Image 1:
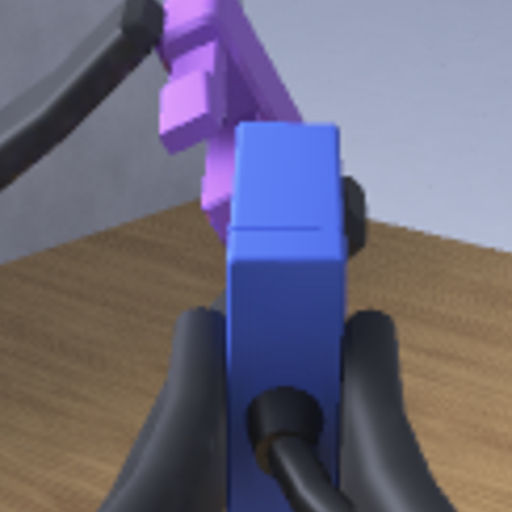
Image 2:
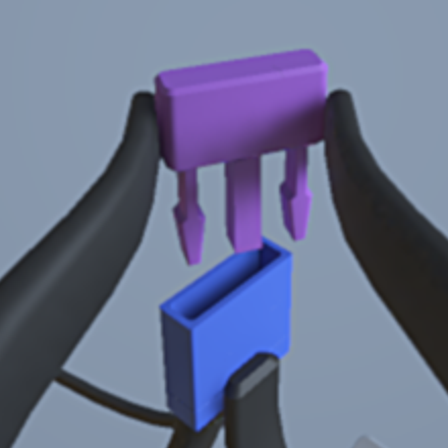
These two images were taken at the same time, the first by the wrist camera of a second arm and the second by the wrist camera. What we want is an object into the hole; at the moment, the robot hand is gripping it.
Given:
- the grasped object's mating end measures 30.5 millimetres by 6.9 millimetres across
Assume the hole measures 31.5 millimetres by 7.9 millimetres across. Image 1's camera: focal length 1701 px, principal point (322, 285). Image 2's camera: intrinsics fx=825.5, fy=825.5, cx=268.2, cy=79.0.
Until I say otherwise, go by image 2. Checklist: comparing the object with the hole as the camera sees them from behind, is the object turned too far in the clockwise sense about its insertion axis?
Yes
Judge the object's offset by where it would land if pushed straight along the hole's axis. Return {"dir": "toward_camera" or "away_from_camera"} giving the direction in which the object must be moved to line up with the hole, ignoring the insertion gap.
{"dir": "away_from_camera"}
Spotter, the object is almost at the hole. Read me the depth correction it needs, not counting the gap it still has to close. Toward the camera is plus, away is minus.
-5.0 mm
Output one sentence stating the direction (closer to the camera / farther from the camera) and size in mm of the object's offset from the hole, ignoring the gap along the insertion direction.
The object is 5.0 mm closer to the camera.
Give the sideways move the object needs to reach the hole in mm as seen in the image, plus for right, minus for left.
-3.5 mm
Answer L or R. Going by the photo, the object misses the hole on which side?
R
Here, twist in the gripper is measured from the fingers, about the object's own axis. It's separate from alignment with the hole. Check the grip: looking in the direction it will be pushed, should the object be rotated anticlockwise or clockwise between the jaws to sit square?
It should be rotated clockwise between the jaws.
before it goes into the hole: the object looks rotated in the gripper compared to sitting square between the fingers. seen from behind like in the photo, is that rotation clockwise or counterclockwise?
counterclockwise
